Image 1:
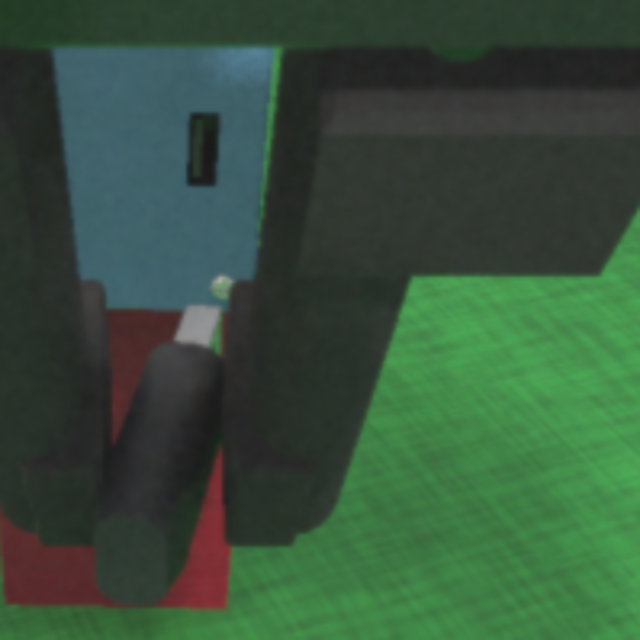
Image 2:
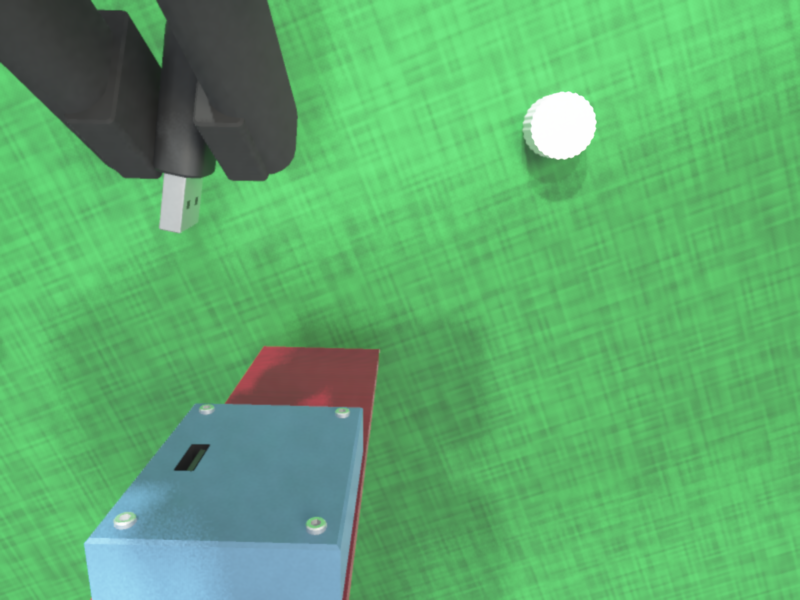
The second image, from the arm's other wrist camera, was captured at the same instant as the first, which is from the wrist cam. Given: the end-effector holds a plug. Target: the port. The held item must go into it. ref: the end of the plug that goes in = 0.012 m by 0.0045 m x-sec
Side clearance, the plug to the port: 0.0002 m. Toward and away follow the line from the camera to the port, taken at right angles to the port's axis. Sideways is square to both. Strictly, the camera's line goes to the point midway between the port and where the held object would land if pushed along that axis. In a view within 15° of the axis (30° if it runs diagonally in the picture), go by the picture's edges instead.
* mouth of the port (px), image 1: (203, 150)
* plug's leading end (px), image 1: (203, 346)
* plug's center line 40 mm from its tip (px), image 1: (140, 531)
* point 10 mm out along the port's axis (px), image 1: (204, 179)
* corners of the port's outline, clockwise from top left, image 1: (189, 112), (220, 113), (216, 187), (186, 186)
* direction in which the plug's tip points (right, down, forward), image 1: [0.19, -0.66, 0.73]
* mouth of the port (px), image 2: (192, 456)
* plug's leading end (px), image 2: (179, 226)
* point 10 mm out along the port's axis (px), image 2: (189, 419)
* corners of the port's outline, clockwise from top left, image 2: (191, 443), (211, 444), (193, 471), (172, 470)
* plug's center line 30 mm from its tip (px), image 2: (194, 83)
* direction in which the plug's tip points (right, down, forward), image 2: [-0.21, 0.93, 0.30]
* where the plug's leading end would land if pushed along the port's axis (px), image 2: (197, 455)
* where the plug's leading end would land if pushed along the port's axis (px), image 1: (196, 153)
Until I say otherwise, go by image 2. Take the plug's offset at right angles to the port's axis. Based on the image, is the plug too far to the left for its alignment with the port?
No
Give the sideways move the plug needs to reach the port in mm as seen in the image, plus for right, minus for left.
-1.1 mm
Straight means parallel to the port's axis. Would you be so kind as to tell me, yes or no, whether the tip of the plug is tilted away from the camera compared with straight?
Yes
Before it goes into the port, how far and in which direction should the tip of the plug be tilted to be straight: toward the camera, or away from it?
6° toward the camera
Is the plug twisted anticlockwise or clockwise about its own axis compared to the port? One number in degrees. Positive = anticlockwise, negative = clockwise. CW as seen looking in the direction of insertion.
+2
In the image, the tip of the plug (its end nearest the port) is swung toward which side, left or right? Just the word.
left
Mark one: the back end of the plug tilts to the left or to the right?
right
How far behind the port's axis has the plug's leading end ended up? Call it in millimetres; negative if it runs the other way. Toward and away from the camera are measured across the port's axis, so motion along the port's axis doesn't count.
+0.1
